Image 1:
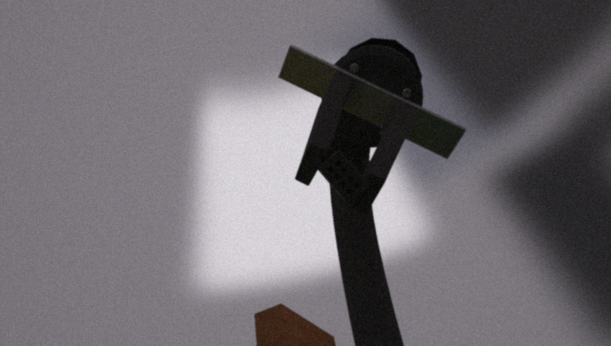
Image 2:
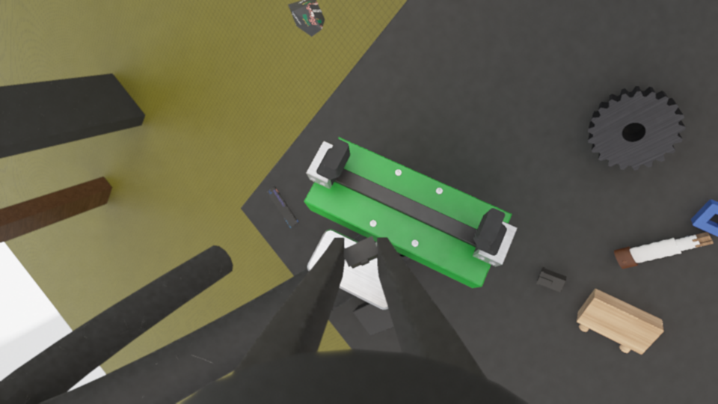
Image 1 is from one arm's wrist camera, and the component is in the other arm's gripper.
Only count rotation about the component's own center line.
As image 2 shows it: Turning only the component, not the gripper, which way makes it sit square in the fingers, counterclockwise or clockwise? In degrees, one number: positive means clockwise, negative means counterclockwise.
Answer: +24

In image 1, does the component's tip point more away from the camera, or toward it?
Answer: Toward

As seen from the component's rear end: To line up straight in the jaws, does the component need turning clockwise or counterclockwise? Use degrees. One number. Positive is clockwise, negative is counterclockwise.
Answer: +24

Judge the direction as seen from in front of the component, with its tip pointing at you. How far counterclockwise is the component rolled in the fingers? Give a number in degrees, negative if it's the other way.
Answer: -24
